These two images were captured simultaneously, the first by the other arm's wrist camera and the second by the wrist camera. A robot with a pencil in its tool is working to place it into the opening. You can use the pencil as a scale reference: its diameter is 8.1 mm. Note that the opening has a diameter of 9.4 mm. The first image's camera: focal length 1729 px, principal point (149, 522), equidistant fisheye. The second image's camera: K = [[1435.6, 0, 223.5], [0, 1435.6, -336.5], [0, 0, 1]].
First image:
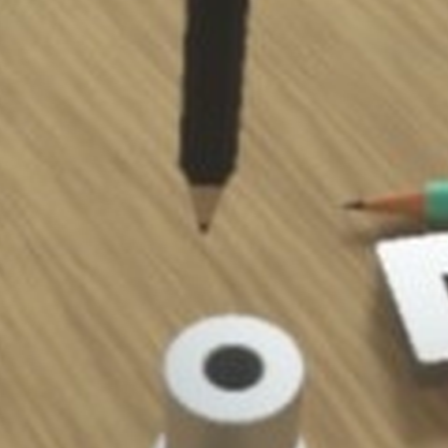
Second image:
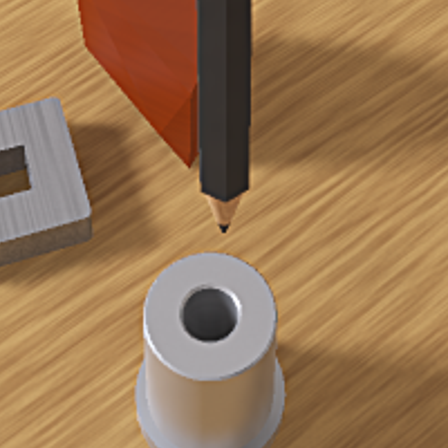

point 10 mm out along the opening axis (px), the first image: (235, 325)
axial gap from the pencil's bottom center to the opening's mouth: 32 mm
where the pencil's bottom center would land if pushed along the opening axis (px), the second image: (223, 341)
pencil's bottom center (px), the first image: (203, 232)
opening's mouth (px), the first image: (233, 367)
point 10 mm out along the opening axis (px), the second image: (210, 280)
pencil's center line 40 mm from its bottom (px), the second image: (223, 52)
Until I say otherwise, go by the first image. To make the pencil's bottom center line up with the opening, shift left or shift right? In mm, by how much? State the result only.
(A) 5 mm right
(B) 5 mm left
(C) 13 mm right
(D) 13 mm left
A
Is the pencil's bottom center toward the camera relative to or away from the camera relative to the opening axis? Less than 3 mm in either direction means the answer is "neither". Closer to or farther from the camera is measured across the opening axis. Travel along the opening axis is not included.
neither
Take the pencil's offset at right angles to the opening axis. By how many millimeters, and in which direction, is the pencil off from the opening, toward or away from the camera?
2 mm toward the camera
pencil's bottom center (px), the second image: (223, 230)
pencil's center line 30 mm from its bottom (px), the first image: (213, 73)
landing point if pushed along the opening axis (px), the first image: (201, 374)
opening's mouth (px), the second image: (210, 313)
